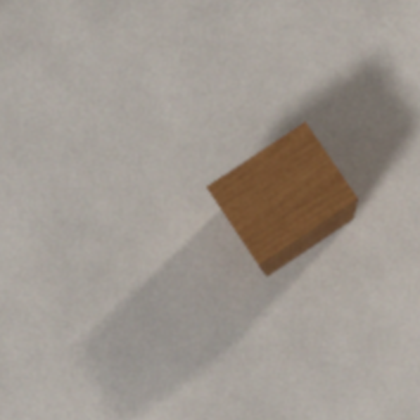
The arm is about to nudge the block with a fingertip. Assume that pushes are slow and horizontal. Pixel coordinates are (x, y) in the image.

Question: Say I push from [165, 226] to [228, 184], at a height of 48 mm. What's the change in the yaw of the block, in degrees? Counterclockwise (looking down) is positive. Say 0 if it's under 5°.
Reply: -16
